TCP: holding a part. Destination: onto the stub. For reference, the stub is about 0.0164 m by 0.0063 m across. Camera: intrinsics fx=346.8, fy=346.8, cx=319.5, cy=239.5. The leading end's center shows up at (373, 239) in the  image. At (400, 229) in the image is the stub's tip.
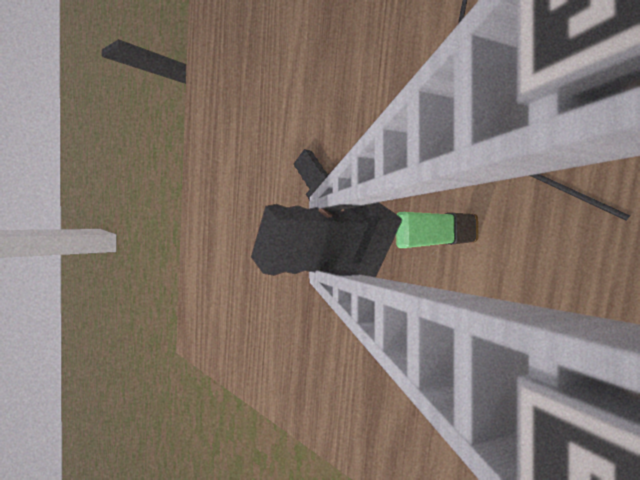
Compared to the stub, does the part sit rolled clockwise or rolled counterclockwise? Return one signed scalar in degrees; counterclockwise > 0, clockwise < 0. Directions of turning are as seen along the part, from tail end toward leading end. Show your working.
Across its leading end, its midline runs from (360, 269) to (387, 207)
Matched to the stub, that would run from (373, 275) to (373, 204)
So it's rolled about 31° clockwise
Final answer: -31
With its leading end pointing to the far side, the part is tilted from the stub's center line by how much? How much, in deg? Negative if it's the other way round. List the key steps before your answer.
If it were straight, the part would be seen about 32° from end-on
It's seen about 43° from end-on
Its tail end leans 43 - 32 = 11° to the far side, so its leading end points to the near side
Final answer: -11
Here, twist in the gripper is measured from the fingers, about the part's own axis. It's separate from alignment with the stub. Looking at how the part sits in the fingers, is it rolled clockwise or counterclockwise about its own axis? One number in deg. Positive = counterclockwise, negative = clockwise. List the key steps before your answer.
Across its leading end, its midline runs from (360, 269) to (387, 207)
Square in the fingers, that would run from (373, 275) to (373, 204)
So it's rolled about 31° clockwise
Final answer: -31
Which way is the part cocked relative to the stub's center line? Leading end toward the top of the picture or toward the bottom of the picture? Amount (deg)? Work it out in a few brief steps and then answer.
Leading end at (373, 239)
30 mm back along its center line: (310, 239)
If it were straight, that would be at (322, 243)
The difference has a component of 3.7 px toward the top of the picture
At about 3.13 px/mm, that's 3.7 / 3.13 = 1.2 mm
Its tail end leans asin(1.2 / 30) = 2° that way, so its leading end points toward the bottom of the picture
Final answer: Down, 2°
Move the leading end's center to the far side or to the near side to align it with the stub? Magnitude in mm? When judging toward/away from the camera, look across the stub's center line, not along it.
Far side, 4.1 mm
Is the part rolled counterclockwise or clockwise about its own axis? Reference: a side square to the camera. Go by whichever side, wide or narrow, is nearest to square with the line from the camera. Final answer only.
Clockwise
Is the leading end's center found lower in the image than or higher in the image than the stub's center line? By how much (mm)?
Lower, 3.6 mm
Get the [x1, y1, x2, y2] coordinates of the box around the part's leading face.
[347, 197, 404, 282]
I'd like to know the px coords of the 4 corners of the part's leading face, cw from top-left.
(372, 197), (404, 218), (374, 282), (347, 257)
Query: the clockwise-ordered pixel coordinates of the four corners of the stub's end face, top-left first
(397, 215), (403, 215), (404, 244), (397, 244)
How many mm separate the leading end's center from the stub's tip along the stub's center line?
29.8 mm
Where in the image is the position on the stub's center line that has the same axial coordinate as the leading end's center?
(363, 230)
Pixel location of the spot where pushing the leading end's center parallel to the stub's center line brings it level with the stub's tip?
(409, 237)
